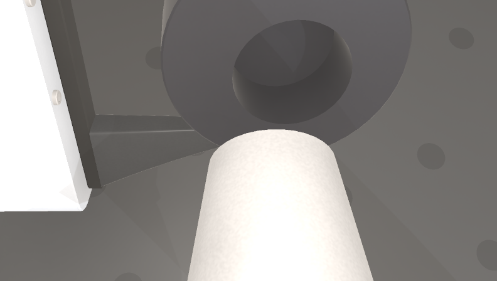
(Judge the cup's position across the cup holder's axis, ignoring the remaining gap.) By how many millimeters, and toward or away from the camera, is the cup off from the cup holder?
8 mm away from the camera.
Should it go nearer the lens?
Yes
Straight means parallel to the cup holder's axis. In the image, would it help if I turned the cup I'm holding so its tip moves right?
No
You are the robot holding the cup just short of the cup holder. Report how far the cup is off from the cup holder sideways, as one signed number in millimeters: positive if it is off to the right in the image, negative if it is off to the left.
-13 mm
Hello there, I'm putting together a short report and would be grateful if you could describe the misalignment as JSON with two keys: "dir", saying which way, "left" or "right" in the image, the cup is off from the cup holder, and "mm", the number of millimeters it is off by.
{"dir": "left", "mm": 13}
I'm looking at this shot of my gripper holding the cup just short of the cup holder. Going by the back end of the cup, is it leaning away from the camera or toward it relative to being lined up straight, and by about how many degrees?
Away from the camera, 12°
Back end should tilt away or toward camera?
toward
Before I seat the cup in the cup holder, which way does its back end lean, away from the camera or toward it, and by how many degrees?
Away from the camera, by 12 degrees.
